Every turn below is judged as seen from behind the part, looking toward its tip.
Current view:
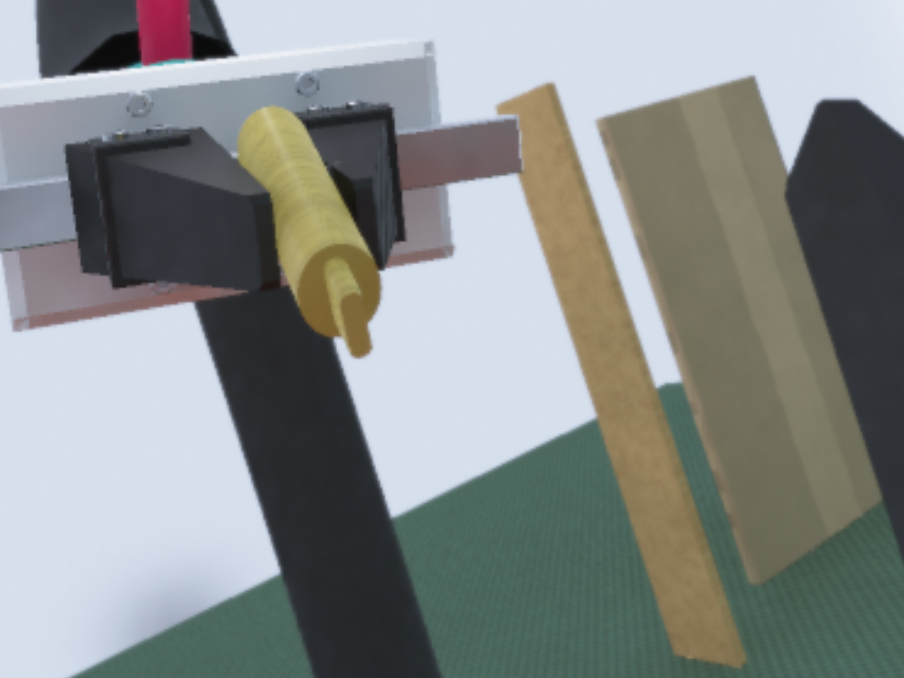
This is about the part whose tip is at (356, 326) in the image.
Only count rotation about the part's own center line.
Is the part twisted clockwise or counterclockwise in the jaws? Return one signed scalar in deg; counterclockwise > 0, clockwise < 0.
-11

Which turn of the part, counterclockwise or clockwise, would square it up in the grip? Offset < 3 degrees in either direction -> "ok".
Counterclockwise

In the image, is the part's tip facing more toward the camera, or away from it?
Toward
